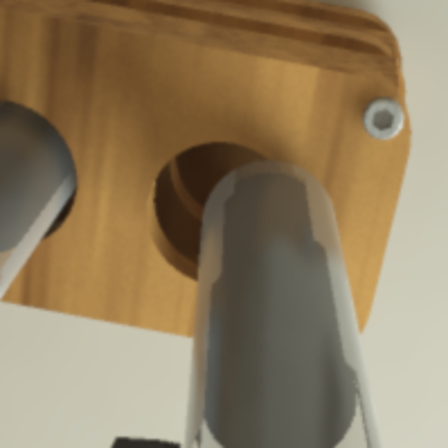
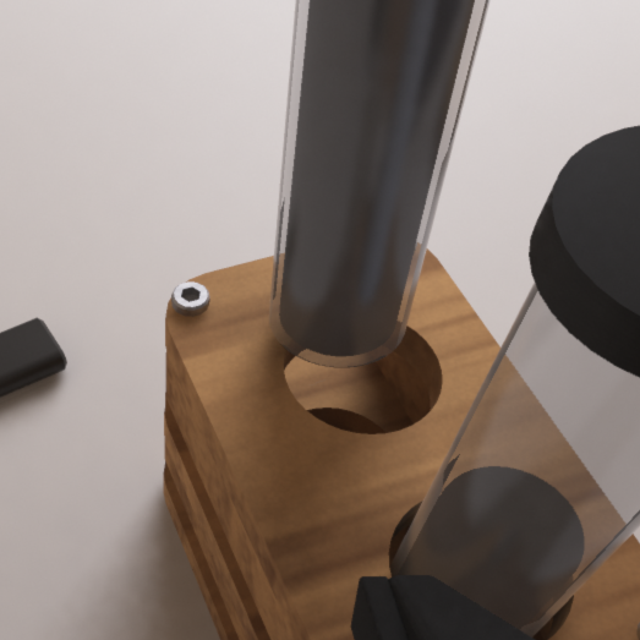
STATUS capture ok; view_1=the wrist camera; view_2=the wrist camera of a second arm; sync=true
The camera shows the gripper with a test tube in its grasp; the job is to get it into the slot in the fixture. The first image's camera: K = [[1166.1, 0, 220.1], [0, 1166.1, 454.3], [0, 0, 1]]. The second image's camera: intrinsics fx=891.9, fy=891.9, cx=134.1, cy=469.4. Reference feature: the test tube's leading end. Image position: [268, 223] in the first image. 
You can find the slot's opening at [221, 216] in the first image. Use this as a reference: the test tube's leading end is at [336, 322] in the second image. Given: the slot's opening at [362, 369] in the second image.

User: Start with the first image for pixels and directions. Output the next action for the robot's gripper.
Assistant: Tilt the test tube's tail end 5 degrees left, pivoting on its tip. Move the test tube 7.9 mm left and 2.1 mm away from the camera. Then slide it straight in.
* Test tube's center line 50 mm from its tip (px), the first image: [276, 357]
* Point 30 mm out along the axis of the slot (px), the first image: [199, 285]
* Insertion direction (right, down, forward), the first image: [0.10, -0.51, 0.86]
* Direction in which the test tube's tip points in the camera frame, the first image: [0.02, -0.51, 0.86]
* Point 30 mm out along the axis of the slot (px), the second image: [407, 226]
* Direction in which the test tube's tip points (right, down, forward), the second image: [0.06, 0.59, 0.80]
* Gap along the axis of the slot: 3.1 mm
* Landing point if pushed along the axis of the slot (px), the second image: [332, 335]
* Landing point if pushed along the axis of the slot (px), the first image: [269, 217]
